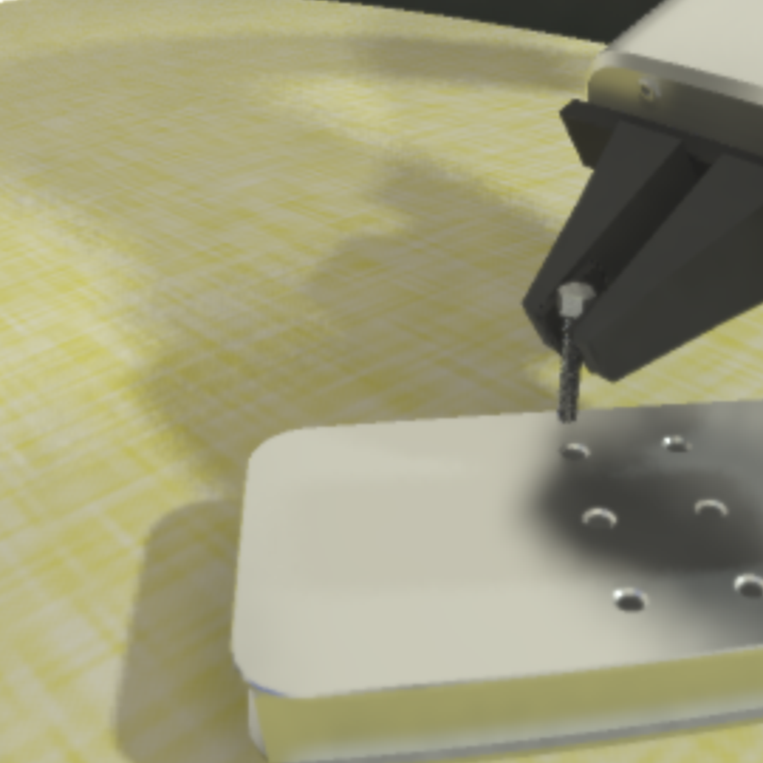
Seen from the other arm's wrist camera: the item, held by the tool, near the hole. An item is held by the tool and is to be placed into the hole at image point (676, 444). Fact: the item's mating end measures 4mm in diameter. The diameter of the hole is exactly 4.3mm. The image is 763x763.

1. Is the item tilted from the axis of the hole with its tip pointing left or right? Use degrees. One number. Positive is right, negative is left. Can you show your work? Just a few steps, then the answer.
Tip at (566, 419)
20 mm back along its center line: (574, 326)
If it were straight, that would be at (572, 324)
The difference has a component of 2.8 px right
At about 5.53 px/mm, that's 2.8 / 5.53 = 0.5 mm
Its back end leans asin(0.5 / 20) = 1° that way, so its tip points left
Answer: -1
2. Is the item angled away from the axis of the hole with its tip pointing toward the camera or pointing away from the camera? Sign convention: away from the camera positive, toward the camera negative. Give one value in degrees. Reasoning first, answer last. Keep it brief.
If it were straight, the item would be seen about 59° from end-on
It's seen about 57° from end-on
Its back end leans 59 - 57 = 2° toward the camera, so its tip points away from the camera
Answer: 2
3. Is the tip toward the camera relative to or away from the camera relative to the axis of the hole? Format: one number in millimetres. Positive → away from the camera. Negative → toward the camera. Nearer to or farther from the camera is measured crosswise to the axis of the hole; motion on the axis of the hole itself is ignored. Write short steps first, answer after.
Tip at (566, 419), hole at (676, 444)
Gap along the axis ≈ 2.3 mm
Pushed straight in, it lands at (565, 429)
Its miss has a component of 4.9 px away from the camera
Scale that way ≈ 2.76 px/mm
Offset = 4.9 / 2.76 = 1.8 mm
Answer: 1.8
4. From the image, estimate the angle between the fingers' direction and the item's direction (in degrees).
59
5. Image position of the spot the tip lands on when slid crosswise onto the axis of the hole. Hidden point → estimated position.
(678, 434)
